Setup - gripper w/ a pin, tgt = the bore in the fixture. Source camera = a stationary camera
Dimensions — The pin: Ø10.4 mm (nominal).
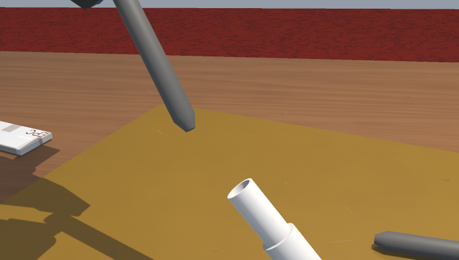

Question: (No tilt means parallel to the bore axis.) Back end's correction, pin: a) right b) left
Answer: b

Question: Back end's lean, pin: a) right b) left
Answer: a

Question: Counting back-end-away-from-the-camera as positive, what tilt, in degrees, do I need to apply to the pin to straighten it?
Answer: -15 degrees
